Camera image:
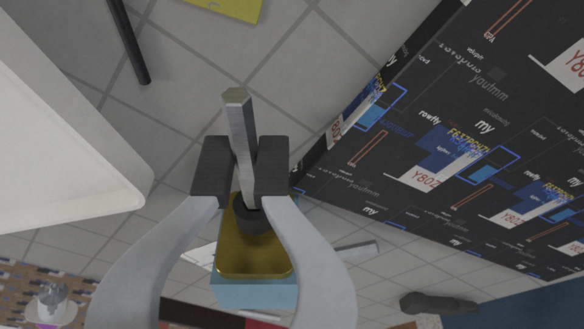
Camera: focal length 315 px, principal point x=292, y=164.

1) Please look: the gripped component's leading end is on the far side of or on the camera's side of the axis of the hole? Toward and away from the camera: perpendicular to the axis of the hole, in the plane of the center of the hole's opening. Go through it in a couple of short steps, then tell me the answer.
Tip at x=254, y=201, hole at x=254, y=202
Gap along the axis ≈ 3.4 mm
Pushed straight in, it lands at x=255, y=206
Its miss has a component of 4.1 px towards the camera
Scale that way ≈ 2.05 px/mm
Offset = 4.1 / 2.05 = 2.0 mm
Final answer: Camera's side

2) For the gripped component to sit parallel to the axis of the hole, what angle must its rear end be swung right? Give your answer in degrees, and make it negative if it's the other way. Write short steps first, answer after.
Tip at x=254, y=201
50 mm back along its center line: x=236, y=103
If it were straight, that would be at x=238, y=93
The difference has a component of 3.7 px left
At about 3.77 px/mm, that's 3.7 / 3.77 = 1.0 mm
Its rear end leans asin(1.0 / 50) = 1° that way, so its tip points right
Final answer: 1

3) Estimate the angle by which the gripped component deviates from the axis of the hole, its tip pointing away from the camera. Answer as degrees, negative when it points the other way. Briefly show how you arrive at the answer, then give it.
Tip at x=254, y=201
50 mm back along its center line: x=236, y=103
If it were straight, that would be at x=238, y=93
The difference has a component of 9.0 px towards the camera
At about 2.22 px/mm, that's 9.0 / 2.22 = 4.1 mm
Its rear end leans asin(4.1 / 50) = 5° that way, so its tip points away from the camera
Final answer: 5
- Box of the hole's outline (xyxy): [243, 194, 264, 210]
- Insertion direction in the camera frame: [0.00, 0.67, 0.74]
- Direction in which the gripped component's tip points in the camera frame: [0.00, 0.61, 0.79]
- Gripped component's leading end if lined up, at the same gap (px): x=253, y=197
